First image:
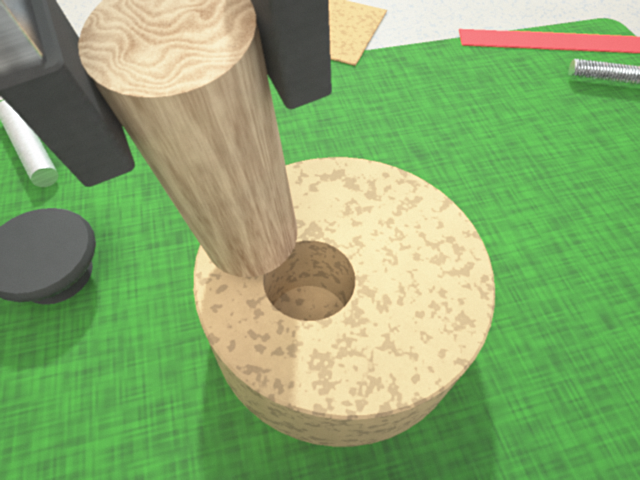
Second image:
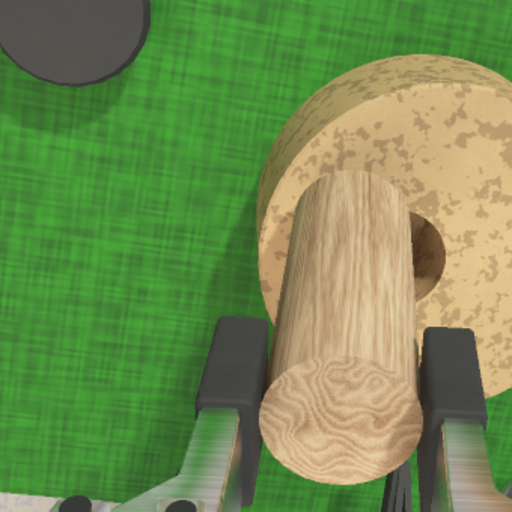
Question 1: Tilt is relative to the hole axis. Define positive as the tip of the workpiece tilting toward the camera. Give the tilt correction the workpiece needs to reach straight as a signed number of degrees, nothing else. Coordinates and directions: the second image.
-3

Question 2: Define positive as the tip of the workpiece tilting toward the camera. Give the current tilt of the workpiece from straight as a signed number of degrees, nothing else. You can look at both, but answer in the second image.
3

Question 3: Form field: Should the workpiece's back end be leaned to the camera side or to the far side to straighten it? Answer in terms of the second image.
The back end should be leaned 3° to the camera side.

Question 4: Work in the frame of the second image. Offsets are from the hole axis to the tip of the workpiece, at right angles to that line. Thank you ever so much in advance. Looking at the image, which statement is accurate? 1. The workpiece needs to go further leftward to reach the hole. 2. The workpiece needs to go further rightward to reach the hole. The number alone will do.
2

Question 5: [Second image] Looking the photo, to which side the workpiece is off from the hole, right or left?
Left

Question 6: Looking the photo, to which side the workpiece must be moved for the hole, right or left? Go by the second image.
Right

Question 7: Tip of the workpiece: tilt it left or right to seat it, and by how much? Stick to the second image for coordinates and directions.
Left by 9°

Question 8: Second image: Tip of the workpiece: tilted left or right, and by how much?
Right by 9°

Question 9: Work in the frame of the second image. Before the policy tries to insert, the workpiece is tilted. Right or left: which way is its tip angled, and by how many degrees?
Right, 9 degrees

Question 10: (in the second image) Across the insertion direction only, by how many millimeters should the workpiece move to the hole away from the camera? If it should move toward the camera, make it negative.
+20.2 mm

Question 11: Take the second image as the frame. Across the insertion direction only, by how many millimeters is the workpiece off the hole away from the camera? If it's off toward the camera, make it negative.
-20.2 mm

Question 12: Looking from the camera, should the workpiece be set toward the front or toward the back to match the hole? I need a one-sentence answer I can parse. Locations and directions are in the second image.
It should be set toward the back.
